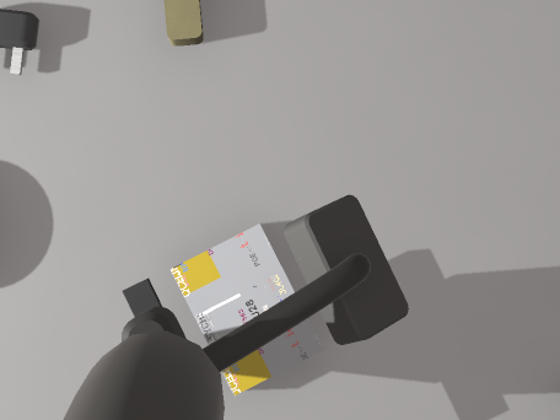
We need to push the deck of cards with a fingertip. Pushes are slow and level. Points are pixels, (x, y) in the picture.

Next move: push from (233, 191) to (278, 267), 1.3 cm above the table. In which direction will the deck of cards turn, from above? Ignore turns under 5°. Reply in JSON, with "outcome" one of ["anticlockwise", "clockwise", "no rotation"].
{"outcome": "clockwise"}
